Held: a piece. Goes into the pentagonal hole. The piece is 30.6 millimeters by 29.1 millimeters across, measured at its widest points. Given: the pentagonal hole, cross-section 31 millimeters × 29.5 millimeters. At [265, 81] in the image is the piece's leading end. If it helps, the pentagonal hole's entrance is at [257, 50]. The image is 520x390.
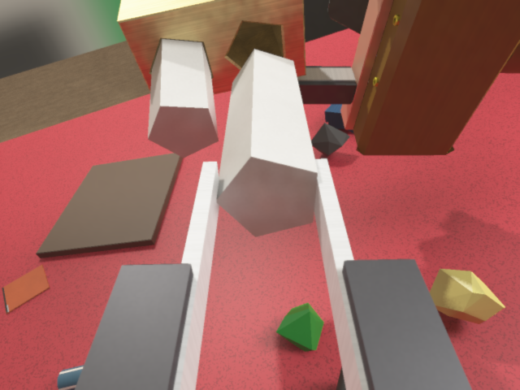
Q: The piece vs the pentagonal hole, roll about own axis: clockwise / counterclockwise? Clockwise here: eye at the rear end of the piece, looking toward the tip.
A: clockwise

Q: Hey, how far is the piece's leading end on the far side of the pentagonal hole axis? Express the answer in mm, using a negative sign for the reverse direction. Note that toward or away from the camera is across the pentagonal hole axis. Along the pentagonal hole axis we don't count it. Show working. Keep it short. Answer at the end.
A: Tip at [265, 81], pentagonal hole at [257, 50]
Gap along the axis ≈ 22.3 mm
Pushed straight in, it lands at [258, 56]
Its miss has a component of 6.4 px away from the camera
Scale that way ≈ 1.77 px/mm
Offset = 6.4 / 1.77 = 3.6 mm
So: 3.6

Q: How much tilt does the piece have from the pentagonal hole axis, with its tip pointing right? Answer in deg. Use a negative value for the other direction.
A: 5

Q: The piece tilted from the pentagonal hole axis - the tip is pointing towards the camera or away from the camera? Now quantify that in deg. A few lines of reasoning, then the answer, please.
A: Tip at [265, 81]
50 mm back along its center line: [267, 133]
If it were straight, that would be at [286, 154]
The difference has a component of 22.6 px towards the camera
At about 1.83 px/mm, that's 22.6 / 1.83 = 12.3 mm
Its rear end leans asin(12.3 / 50) = 14° that way, so its tip points away from the camera
So: 14° away

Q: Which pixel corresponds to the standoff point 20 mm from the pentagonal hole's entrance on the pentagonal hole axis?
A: [263, 72]

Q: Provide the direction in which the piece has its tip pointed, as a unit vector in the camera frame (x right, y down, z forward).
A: [0.00, -0.64, 0.77]

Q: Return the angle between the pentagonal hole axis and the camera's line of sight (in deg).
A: 31
